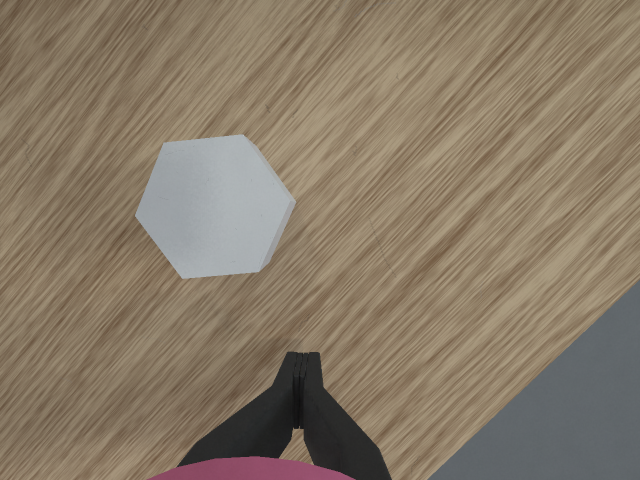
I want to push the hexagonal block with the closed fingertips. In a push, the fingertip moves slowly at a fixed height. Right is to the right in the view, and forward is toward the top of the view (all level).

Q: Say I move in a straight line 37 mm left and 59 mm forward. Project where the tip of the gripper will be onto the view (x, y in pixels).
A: [212, 237]

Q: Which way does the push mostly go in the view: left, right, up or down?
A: up

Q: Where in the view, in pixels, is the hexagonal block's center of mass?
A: [221, 208]

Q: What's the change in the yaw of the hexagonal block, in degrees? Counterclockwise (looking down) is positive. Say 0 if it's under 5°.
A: -8

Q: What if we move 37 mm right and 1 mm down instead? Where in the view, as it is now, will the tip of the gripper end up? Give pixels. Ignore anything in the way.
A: [390, 374]

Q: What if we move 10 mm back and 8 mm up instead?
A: [301, 411]

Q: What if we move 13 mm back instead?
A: [303, 403]

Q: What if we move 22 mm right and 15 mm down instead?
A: [352, 359]

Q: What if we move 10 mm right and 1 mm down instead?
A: [327, 373]
